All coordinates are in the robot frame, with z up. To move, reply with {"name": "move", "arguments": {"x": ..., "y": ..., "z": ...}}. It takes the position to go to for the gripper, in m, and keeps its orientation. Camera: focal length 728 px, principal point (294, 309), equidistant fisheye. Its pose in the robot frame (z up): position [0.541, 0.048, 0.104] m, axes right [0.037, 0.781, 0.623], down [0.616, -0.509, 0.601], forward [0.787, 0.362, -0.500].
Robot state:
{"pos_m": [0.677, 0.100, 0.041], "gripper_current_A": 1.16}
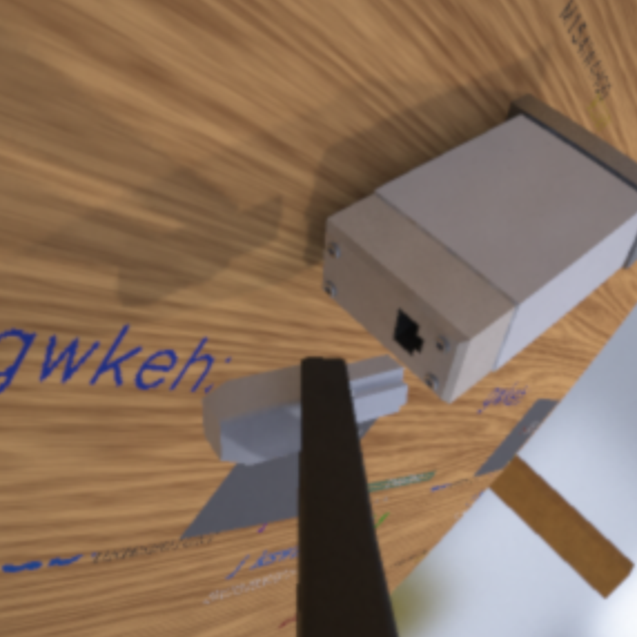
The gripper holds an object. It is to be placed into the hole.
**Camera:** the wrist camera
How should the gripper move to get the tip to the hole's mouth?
{"name": "move", "arguments": {"x": 0.678, "y": 0.112, "z": 0.032}}
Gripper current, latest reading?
1.16 A
